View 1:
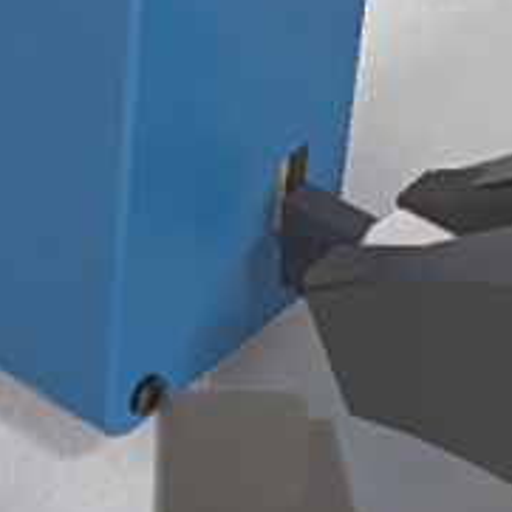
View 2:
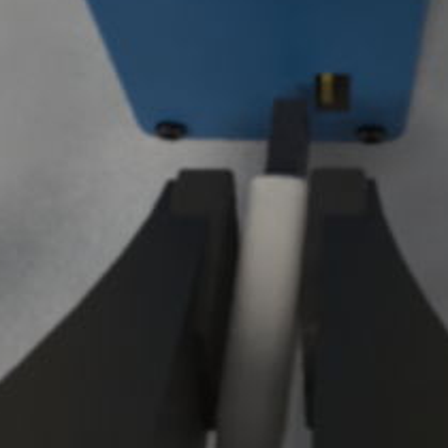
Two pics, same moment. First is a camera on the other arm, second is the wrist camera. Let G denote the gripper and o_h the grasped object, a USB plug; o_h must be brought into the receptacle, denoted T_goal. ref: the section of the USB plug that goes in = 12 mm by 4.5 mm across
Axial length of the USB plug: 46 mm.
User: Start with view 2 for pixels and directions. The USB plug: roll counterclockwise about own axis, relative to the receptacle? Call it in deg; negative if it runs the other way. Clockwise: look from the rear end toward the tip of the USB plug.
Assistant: 1

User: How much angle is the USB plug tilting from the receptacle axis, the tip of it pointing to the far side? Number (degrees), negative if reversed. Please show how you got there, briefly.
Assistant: If it were straight, the USB plug would be seen about 66° from end-on
It's seen about 63° from end-on
Its rear end leans 66 - 63 = 3° to the near side, so its tip points to the far side
So: 3

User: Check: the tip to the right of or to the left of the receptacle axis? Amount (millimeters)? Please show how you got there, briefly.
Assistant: Tip at [293, 119], receptacle at [332, 93]
Gap along the axis ≈ 4.1 mm
Pushed straight in, it lands at [294, 92]
Its miss has a component of 38.6 px left
Scale that way ≈ 7.12 px/mm
Offset = 38.6 / 7.12 = 5.4 mm
So: 5.4 mm left

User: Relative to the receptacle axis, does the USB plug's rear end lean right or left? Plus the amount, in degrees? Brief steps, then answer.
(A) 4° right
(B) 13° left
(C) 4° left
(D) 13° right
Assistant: Tip at [293, 119]
30 mm back along its center line: [266, 339]
If it were straight, that would be at [283, 343]
The difference has a component of 16.4 px left
At about 8.22 px/mm, that's 16.4 / 8.22 = 2.0 mm
Its rear end leans asin(2.0 / 30) = 4° that way, so its tip points right
So: C

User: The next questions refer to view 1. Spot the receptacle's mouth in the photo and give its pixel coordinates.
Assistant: [291, 194]

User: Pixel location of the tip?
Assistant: [291, 232]

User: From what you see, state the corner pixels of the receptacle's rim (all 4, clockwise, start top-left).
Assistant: [282, 159], [309, 140], [299, 228], [273, 248]

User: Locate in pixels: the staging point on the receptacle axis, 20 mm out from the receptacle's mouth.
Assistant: [440, 274]

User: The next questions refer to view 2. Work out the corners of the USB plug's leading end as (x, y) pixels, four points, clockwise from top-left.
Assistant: [274, 97], [307, 99], [310, 139], [279, 137]

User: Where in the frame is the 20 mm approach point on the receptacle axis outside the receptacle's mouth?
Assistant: [329, 232]

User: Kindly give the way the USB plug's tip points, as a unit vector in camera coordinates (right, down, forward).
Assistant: [0.08, -0.83, 0.55]

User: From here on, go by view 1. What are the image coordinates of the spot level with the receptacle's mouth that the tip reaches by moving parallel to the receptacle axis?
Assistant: [261, 216]
